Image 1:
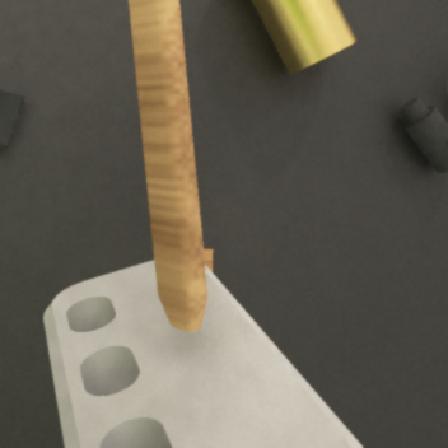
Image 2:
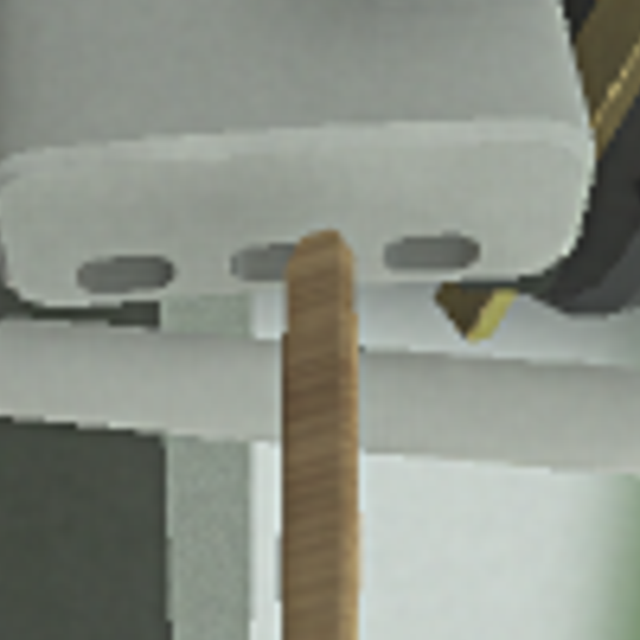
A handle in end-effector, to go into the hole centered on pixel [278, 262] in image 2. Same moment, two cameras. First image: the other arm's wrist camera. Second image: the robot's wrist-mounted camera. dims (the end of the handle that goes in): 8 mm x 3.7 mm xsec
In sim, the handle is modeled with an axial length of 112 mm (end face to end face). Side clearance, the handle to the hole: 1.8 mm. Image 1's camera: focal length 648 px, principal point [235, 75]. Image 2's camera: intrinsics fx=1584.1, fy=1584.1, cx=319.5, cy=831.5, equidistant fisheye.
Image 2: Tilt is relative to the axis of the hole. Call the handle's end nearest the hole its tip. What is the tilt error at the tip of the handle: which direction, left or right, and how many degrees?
Right, 4°

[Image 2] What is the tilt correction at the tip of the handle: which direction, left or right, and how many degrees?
Left, 4°

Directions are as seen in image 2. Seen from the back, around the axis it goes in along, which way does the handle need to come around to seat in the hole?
Clockwise

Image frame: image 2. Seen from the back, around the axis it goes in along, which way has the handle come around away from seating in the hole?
Counterclockwise

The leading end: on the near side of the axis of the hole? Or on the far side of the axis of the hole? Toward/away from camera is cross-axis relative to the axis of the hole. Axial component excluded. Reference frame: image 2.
near side

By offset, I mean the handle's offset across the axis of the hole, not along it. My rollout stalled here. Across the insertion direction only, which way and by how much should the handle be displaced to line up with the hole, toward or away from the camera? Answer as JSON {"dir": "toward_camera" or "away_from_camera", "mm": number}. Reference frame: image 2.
{"dir": "away_from_camera", "mm": 10.0}

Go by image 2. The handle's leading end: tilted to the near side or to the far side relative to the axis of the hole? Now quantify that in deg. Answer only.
far side, 6 degrees
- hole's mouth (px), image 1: [109, 369]
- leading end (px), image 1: [185, 326]
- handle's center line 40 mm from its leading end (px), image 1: [155, 18]
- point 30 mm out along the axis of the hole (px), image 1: [64, 151]
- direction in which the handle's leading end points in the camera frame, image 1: [0.09, 1.00, 0.03]
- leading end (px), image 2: [319, 238]
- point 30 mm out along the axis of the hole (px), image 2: [298, 489]
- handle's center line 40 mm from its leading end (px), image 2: [319, 550]
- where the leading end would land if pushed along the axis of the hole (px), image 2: [316, 205]
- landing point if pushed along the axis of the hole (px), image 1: [191, 358]
